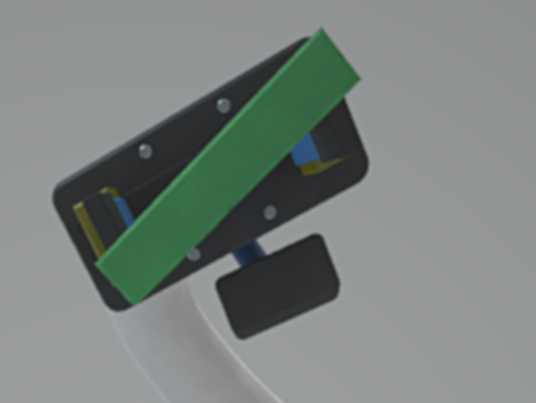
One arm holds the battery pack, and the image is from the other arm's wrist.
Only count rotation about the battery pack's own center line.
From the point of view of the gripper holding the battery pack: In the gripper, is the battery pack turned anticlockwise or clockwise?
Clockwise

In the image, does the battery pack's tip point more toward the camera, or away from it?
Toward
